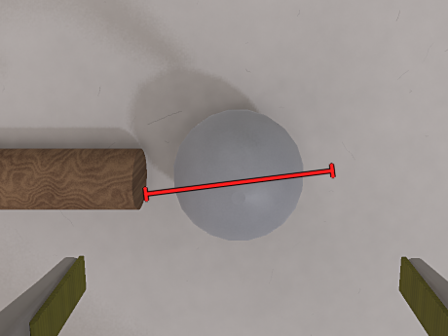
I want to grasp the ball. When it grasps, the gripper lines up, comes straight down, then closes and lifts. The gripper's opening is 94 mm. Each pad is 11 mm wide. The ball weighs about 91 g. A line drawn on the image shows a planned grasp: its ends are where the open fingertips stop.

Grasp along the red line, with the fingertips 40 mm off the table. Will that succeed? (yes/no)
yes
